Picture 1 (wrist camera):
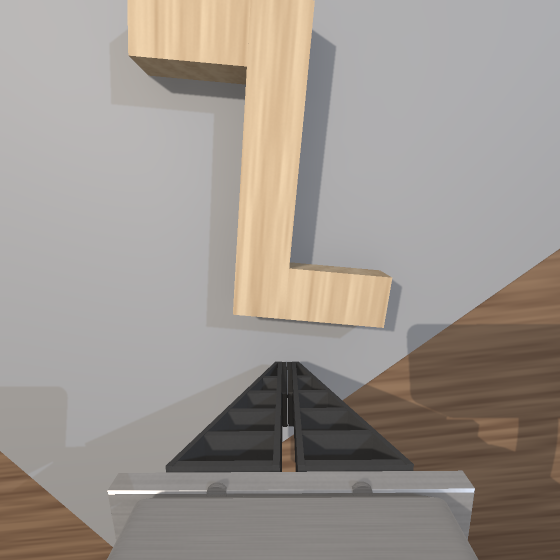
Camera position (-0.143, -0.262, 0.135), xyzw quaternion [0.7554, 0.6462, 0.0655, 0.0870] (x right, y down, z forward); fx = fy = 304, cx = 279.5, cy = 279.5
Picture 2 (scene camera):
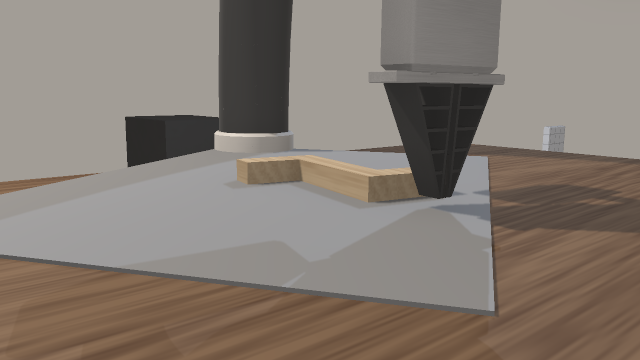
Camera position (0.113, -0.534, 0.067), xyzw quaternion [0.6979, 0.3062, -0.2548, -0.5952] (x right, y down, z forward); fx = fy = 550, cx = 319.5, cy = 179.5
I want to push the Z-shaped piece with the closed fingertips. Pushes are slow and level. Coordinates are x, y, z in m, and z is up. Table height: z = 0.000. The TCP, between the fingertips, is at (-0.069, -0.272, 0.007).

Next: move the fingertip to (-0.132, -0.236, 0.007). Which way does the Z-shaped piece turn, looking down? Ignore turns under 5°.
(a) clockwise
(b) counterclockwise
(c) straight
b

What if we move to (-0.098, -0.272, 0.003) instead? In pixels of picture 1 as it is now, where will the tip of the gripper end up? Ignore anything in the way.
(277, 315)

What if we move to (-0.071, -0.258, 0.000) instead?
(316, 360)

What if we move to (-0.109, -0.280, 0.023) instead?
(250, 308)
